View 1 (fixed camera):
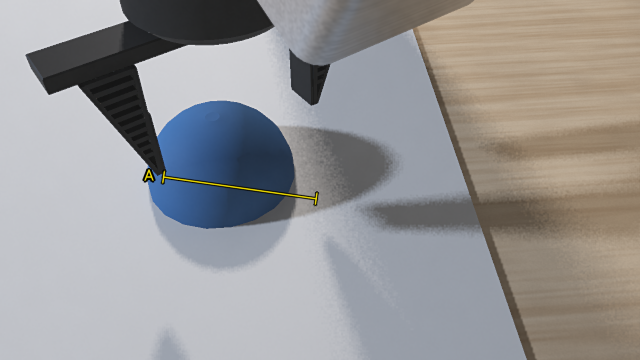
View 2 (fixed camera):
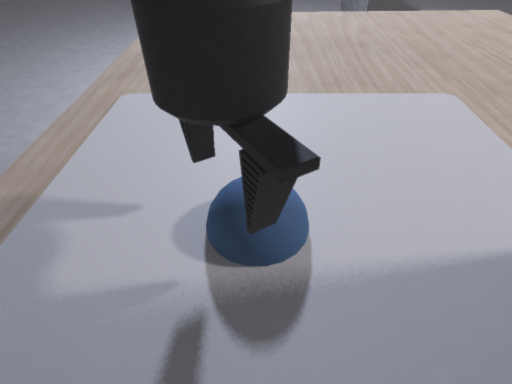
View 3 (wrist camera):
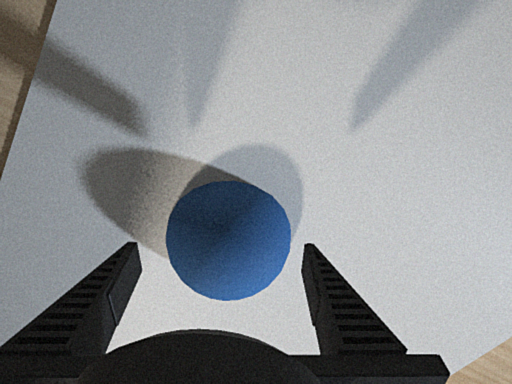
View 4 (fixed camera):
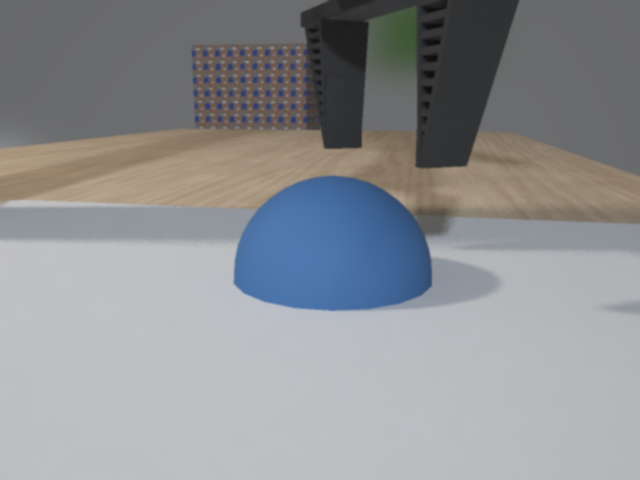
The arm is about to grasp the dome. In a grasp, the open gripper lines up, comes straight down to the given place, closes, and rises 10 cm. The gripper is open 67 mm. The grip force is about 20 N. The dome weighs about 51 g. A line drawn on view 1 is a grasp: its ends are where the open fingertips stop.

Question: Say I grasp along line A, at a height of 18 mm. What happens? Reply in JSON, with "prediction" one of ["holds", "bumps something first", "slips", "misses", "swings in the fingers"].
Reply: {"prediction": "bumps something first"}
